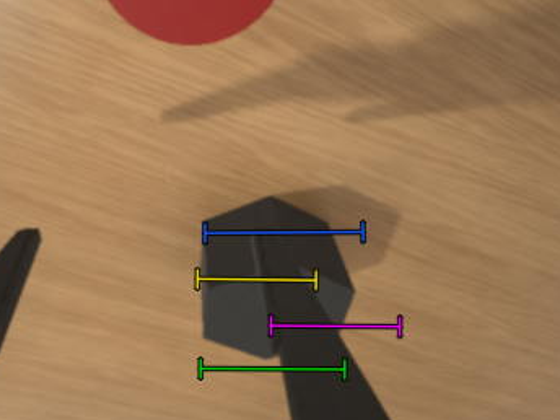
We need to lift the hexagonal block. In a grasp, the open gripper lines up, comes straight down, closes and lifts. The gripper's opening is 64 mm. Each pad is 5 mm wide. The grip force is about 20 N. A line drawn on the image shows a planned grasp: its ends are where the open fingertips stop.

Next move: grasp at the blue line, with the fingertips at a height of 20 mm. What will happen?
It slips out as the fingers close.
